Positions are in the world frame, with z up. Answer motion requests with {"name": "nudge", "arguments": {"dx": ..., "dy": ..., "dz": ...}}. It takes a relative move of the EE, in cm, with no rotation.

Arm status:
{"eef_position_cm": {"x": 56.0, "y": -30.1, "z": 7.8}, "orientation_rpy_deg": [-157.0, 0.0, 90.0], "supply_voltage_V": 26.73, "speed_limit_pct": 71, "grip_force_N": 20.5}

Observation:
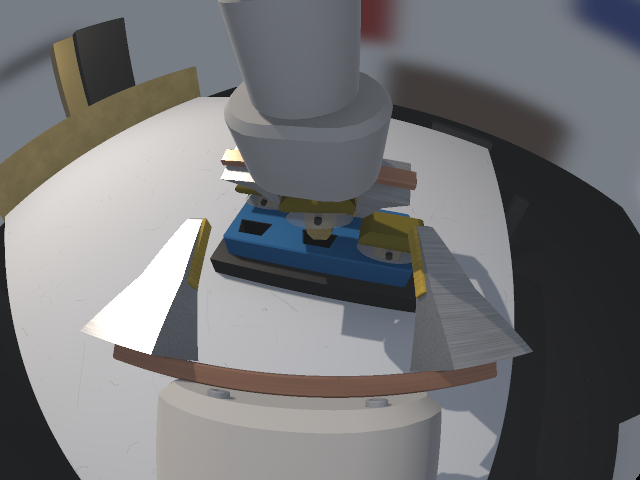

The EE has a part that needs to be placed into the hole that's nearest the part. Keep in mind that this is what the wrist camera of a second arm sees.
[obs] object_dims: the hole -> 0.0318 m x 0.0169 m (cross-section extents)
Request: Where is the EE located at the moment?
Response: {"x": 56.0, "y": -30.1, "z": 7.8}
